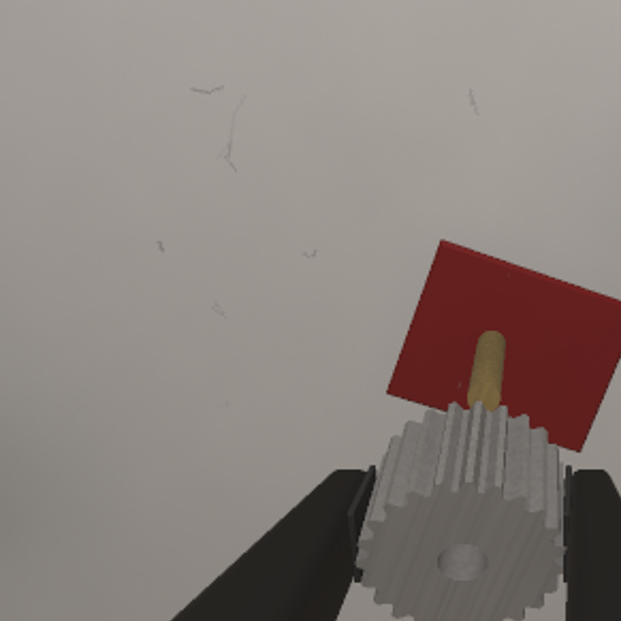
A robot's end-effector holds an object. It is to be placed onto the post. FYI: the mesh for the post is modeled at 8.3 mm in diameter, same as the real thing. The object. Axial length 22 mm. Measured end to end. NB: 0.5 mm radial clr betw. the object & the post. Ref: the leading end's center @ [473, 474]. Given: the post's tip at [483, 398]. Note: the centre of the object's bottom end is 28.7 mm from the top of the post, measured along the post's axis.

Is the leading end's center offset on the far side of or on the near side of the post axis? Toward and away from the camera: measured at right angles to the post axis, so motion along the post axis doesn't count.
Far side
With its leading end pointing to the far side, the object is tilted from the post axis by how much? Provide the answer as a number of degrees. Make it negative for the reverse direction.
-10
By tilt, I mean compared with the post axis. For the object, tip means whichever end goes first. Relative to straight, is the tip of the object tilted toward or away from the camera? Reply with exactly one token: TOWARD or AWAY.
TOWARD
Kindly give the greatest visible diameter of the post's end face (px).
33 px
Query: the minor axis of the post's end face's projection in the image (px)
30 px
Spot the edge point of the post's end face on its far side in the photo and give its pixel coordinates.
[481, 413]
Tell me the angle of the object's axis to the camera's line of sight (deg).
44°
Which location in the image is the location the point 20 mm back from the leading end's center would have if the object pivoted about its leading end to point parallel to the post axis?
[464, 538]
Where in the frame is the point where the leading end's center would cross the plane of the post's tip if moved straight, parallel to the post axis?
[482, 407]
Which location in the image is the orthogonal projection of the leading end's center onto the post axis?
[474, 464]
